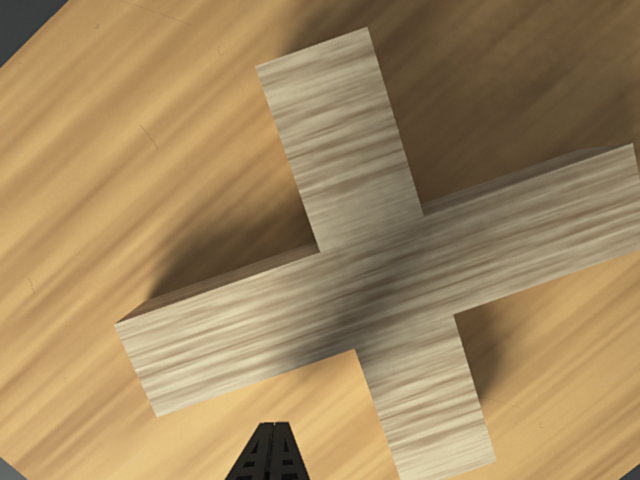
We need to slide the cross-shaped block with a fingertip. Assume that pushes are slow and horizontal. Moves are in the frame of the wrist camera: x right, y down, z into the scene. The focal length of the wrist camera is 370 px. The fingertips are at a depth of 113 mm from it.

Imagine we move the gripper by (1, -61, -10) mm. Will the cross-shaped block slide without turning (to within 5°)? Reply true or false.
false

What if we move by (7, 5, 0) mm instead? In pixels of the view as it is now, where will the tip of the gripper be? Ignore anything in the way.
(298, 450)

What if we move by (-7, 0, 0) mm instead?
(250, 436)

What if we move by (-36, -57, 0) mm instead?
(154, 250)
